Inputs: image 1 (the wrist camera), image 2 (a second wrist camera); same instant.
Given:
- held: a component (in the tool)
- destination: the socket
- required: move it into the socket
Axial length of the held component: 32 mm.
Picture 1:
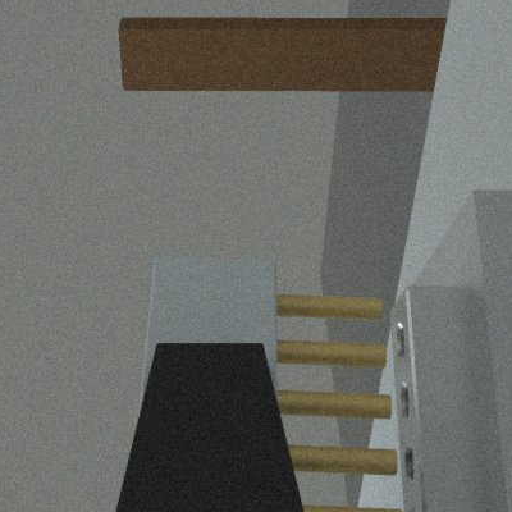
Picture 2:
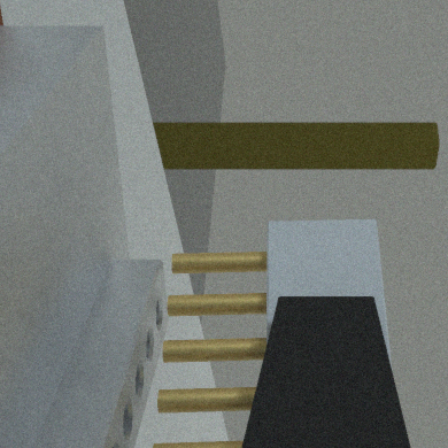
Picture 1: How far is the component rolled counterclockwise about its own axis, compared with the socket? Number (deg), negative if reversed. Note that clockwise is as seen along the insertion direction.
21
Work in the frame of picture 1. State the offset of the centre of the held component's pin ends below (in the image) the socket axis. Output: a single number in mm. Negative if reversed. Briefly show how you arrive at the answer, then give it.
Leading end at x=389, y=407, socket at x=409, y=464
Gap along the axis ≈ 2.1 mm
Pushed straight in, it lands at x=406, y=407
Its miss has a component of 57.1 px toward the top of the picture
Scale that way ≈ 7.9 px/mm
Offset = 57.1 / 7.9 = 7.2 mm
Answer: -7.2
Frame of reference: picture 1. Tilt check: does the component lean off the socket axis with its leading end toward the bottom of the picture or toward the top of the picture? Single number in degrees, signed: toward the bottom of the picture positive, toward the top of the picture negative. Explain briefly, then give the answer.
Leading end at x=389, y=407
30 mm back along its center line: x=161, y=397
If it were straight, that would be at x=161, y=406
The difference has a component of 9.3 px toward the top of the picture
At about 7.75 px/mm, that's 9.3 / 7.75 = 1.2 mm
Its tail end leans asin(1.2 / 30) = 2° that way, so its leading end points toward the bottom of the picture
Answer: 2
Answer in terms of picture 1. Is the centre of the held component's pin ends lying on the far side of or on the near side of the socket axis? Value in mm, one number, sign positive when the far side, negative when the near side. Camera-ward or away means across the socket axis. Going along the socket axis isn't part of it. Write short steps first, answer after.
Picture 1: leading end at x=389, y=407, socket at x=409, y=464
Picture 2: leading end at x=164, y=351, socket at x=139, y=380
Let g be the gap along the axis, d the offset away from picture 1's camera, and s the offset downward in picture 1
s ≈ -7.2 mm
In picture 1 it looks 2.2 mm out along the axis: 0.98 g + 0.19 d + 0.01 s = 2.2
In picture 2 it looks -4.1 mm across the axis (down is positive): -0.86 d + 0.5 s = -4.1
Solving: g = 2.2 mm, d = 0.6 mm
Answer: 0.6
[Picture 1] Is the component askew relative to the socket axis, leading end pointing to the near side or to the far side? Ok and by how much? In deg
0 deg
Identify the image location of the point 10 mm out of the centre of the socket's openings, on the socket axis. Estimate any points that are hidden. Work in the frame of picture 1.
x=331, y=464
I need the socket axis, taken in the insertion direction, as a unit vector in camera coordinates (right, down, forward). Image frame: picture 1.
[1.00, 0.00, 0.00]
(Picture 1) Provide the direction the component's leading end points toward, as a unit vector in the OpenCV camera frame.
[1.00, 0.04, -0.02]
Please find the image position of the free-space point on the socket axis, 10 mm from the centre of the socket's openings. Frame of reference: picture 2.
x=212, y=380
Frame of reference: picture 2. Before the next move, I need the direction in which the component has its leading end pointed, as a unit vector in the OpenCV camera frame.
[-1.00, 0.02, -0.04]
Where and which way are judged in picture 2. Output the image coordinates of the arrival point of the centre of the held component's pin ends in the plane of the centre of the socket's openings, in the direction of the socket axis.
x=149, y=351
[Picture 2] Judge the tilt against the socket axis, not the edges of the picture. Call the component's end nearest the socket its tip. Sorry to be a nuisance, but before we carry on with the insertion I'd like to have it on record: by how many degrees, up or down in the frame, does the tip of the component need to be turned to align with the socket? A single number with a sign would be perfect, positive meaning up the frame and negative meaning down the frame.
+2°
